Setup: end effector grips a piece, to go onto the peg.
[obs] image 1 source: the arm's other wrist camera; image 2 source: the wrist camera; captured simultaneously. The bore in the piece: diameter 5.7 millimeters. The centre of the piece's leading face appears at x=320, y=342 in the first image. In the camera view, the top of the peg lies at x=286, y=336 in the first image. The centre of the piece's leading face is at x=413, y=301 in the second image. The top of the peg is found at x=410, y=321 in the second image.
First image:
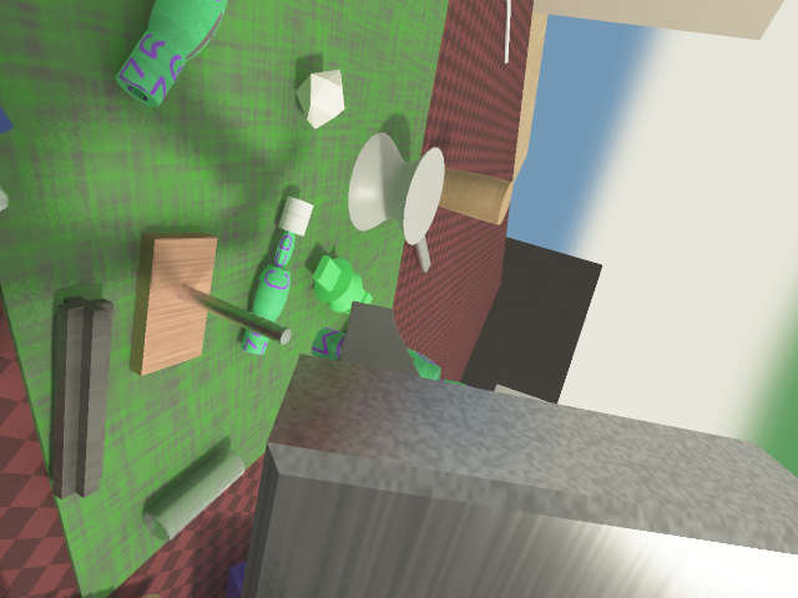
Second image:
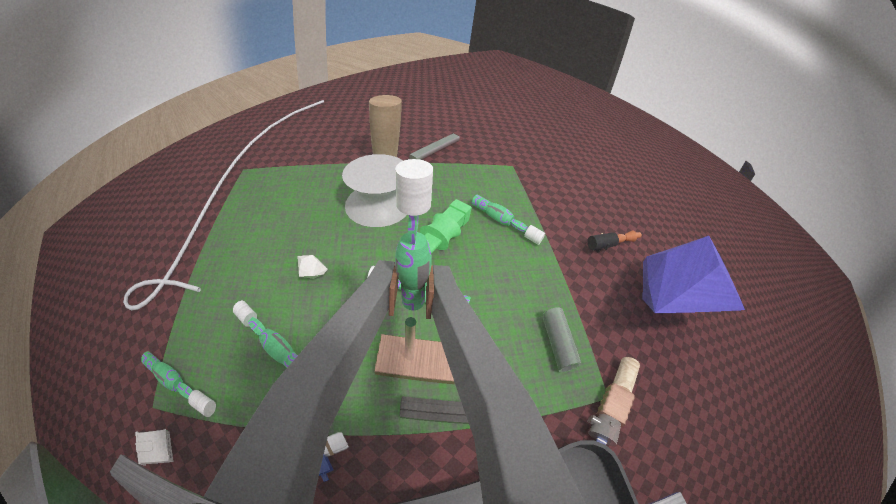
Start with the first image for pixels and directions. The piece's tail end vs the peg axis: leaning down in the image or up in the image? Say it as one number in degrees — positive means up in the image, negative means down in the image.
3
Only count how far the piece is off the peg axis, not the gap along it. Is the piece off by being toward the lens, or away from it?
Away from the lens, 5.9 mm.
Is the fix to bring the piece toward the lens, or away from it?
Toward the lens, 5.9 mm.
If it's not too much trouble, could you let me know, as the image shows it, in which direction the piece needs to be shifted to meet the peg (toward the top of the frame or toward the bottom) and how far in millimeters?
Toward the bottom of the frame, 2.7 mm
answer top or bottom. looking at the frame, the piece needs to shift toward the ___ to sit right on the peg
bottom
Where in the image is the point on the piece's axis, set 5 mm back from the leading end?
x=333, y=347
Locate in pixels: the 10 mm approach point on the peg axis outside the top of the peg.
x=311, y=347
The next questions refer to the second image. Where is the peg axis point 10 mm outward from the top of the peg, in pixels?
x=411, y=311
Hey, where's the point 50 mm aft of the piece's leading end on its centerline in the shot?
x=413, y=221
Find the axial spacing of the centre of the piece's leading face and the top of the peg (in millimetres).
9.0 mm
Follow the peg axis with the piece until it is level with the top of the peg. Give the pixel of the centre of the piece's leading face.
x=412, y=310
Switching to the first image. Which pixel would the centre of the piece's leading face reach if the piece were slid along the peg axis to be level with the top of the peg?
x=298, y=332
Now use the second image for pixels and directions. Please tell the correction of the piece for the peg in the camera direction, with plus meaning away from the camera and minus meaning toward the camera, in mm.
-6.4 mm
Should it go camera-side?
Yes.
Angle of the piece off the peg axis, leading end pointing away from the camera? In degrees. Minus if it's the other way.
-2
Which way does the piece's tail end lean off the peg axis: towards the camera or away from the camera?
away
